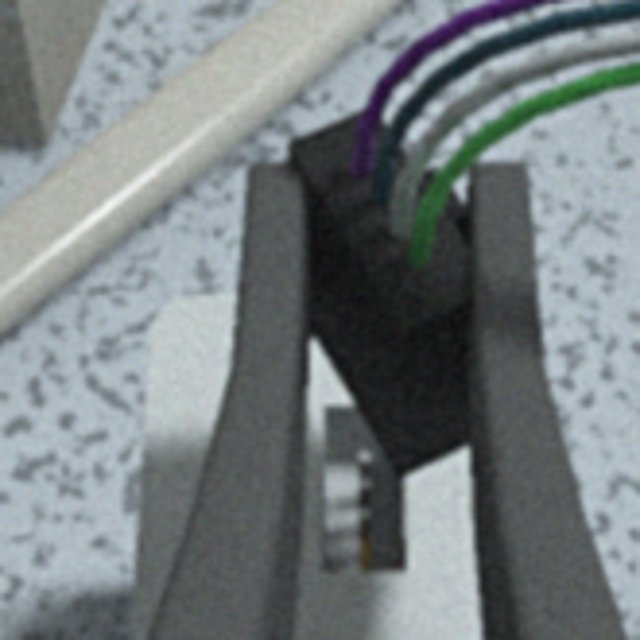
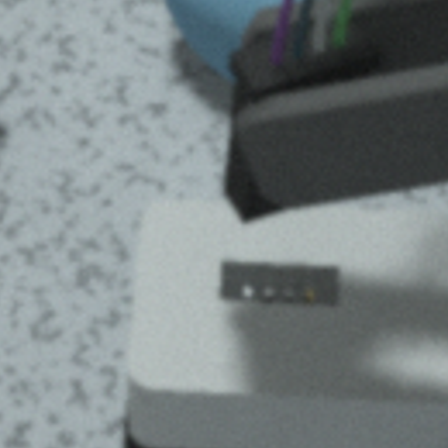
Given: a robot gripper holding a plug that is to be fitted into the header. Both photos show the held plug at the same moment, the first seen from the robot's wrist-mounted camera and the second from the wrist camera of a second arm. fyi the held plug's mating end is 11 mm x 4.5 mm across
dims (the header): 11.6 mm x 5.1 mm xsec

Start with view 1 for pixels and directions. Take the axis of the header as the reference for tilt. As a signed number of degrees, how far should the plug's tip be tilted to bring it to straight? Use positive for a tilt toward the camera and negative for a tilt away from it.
+4°
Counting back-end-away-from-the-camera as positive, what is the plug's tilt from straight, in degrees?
-4 degrees
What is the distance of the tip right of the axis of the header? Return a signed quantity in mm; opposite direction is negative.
1.4
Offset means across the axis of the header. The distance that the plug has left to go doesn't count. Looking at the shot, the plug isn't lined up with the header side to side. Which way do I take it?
Left
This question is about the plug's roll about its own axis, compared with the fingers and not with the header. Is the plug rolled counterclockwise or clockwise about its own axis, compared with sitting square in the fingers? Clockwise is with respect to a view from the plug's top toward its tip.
Counterclockwise
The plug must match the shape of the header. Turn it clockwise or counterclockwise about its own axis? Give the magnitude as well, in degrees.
Clockwise, 28°
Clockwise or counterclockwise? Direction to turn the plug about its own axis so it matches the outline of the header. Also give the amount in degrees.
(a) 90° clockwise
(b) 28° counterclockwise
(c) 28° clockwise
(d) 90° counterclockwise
c
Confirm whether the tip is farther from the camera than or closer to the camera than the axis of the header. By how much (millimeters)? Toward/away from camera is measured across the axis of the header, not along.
0.0 mm
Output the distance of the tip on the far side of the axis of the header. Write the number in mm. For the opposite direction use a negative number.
0.0
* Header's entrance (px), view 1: [364, 486]
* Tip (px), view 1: [387, 388]
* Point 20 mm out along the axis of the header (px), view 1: [360, 303]
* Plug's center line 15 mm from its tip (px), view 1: [389, 248]
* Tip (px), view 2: [284, 193]
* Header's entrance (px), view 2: [279, 283]
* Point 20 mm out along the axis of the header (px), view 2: [288, 140]
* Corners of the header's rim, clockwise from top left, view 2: [221, 260], [339, 266], [339, 306], [218, 300]
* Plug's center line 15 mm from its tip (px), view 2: [302, 79]
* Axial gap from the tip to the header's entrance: 11.3 mm
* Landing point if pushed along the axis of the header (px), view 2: [279, 271]
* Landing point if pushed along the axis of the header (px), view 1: [387, 486]
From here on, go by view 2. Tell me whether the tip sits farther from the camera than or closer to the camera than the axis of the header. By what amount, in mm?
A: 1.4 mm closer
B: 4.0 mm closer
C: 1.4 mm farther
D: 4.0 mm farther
C
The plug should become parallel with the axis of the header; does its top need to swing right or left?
Left
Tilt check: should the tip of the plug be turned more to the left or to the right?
right
